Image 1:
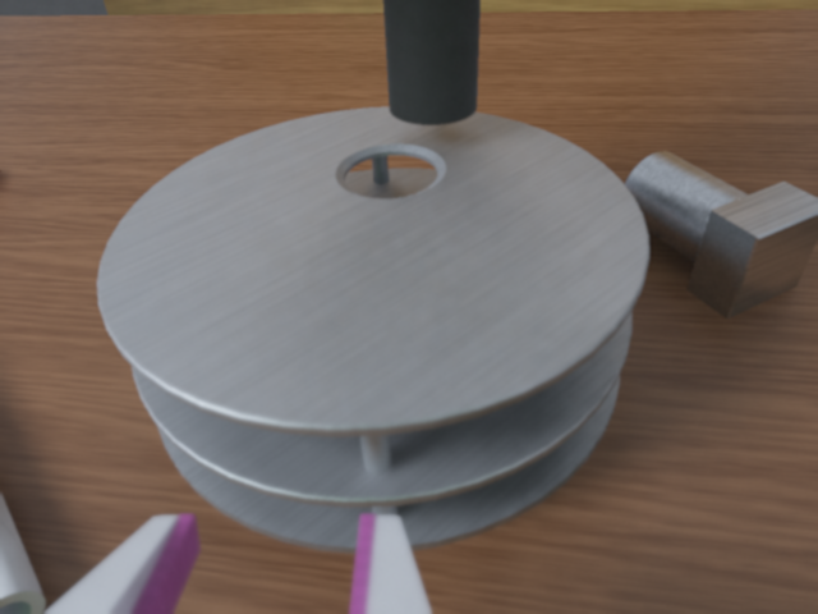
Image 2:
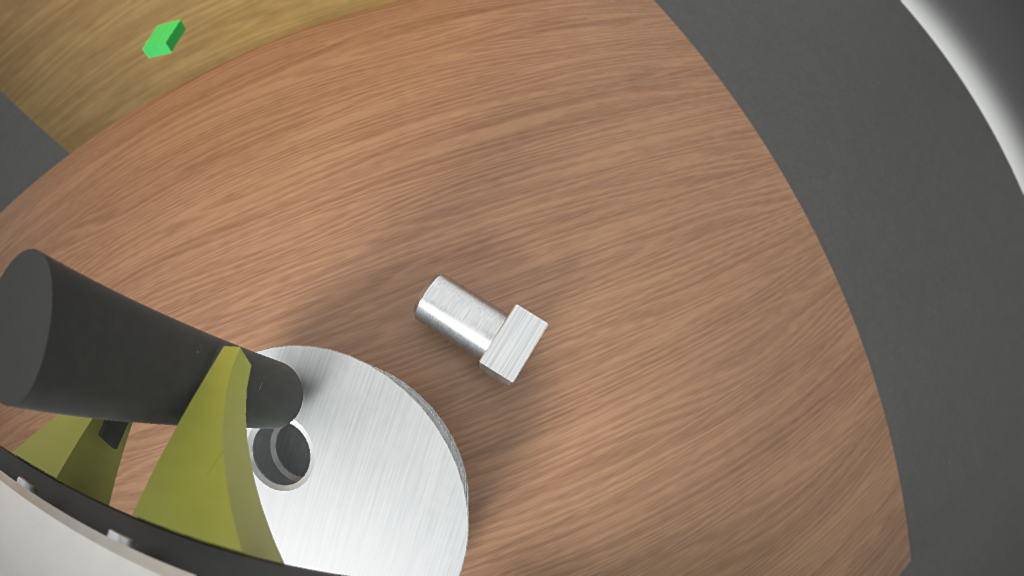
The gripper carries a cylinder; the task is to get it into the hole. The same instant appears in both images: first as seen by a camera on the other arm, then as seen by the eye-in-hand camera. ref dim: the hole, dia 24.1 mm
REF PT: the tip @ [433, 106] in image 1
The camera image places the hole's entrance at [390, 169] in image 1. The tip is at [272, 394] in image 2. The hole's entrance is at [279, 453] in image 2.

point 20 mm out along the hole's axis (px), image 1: [384, 93]
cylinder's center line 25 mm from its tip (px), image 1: [431, 6]
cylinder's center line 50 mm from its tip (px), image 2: [187, 376]
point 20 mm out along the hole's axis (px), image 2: [253, 458]
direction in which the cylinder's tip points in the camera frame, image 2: [-0.10, 0.30, 0.95]
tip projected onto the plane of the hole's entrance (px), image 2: [282, 395]
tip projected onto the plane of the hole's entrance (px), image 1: [433, 135]
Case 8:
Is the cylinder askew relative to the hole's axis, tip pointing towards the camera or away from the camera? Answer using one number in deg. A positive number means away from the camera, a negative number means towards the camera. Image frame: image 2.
0
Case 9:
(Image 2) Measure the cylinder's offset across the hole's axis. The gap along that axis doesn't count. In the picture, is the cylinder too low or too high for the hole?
It's too high in the picture.
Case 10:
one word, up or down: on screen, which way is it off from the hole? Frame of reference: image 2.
up
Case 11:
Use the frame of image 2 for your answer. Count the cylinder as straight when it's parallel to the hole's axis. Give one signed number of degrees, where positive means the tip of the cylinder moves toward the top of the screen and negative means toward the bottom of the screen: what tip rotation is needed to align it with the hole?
2
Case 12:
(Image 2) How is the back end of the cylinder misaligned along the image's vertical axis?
Tilted up
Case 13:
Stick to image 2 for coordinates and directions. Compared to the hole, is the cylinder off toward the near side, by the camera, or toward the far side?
Toward the near side, 3.8 mm.
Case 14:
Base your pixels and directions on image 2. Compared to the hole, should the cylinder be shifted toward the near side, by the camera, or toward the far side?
Toward the far side, 3.8 mm.
